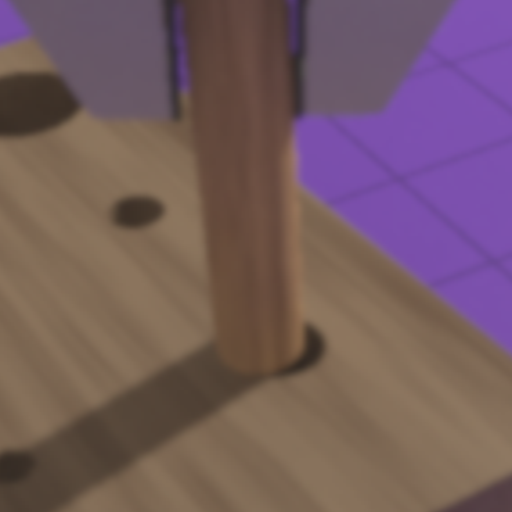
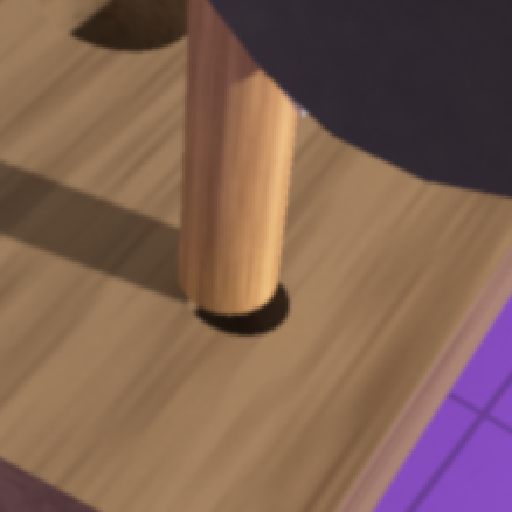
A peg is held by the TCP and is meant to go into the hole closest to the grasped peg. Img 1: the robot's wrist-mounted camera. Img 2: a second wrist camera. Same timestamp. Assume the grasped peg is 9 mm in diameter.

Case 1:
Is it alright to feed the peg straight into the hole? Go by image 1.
No. Tilt the peg's rear end 8° further from the camera, pivoting on its tip. Move the peg 2 mm to the right. Then slide it straight in.
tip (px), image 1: (259, 341)
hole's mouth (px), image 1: (279, 346)
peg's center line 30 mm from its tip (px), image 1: (241, 95)
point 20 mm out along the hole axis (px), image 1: (268, 175)
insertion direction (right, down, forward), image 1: [0.05, 0.65, 0.76]
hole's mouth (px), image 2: (237, 297)
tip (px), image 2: (227, 276)
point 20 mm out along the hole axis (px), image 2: (281, 118)
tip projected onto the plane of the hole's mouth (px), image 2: (226, 282)
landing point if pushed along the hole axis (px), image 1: (259, 347)
